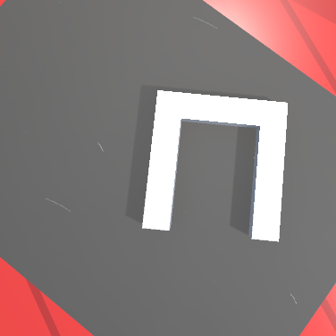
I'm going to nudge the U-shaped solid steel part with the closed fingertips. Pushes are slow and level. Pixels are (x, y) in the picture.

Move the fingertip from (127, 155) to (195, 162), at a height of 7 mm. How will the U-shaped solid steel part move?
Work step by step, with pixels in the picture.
In the picture, it goes mostly right.
The center of mass is at (217, 152).
The push's line passes below the center of mass.
Pushing right, below the center of mass, turns it counterclockwise.
Answer: It slides, and turns counterclockwise by about 10° (seen from above).
